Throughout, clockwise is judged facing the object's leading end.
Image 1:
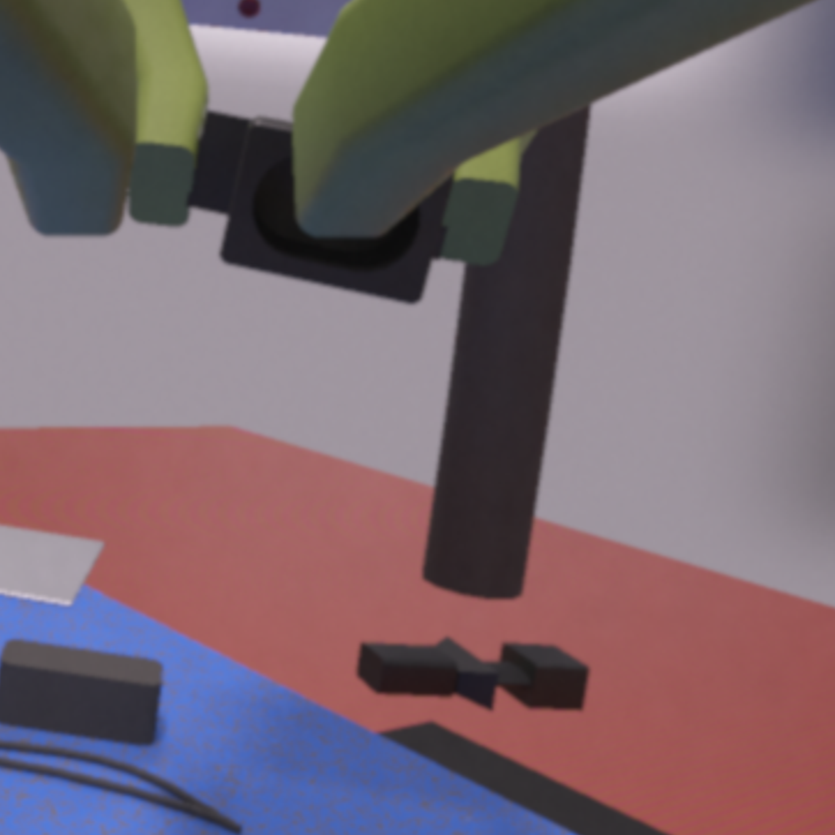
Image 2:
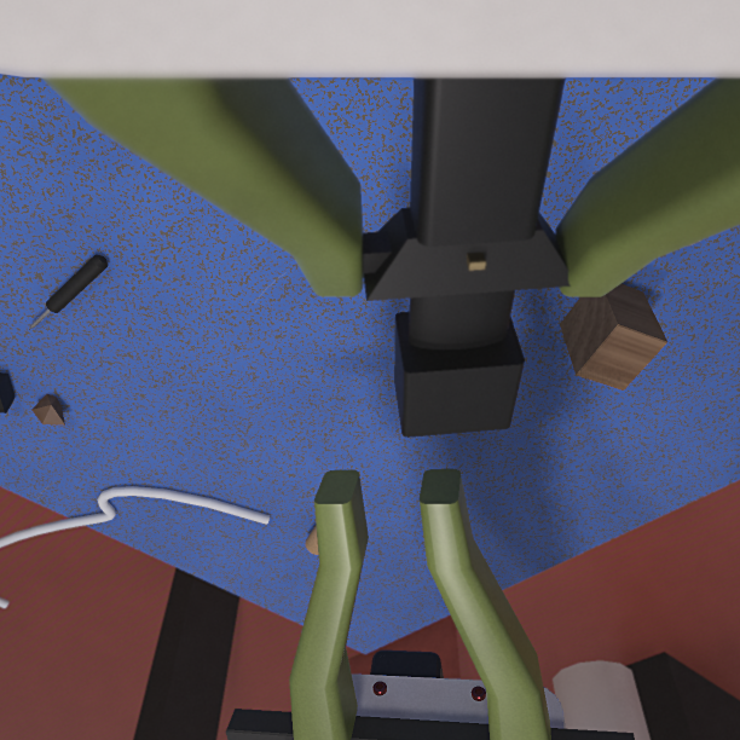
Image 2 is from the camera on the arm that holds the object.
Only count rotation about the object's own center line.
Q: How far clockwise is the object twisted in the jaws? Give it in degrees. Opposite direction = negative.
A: 5

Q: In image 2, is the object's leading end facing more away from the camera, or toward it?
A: away

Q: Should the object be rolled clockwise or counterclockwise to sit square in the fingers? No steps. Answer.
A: counterclockwise
